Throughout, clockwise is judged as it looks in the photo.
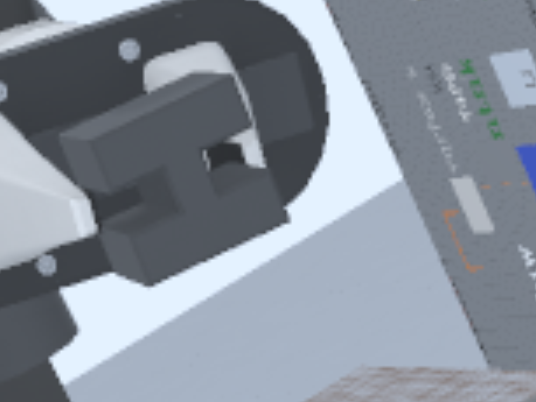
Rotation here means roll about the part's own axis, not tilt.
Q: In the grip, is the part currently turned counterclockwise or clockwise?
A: counterclockwise
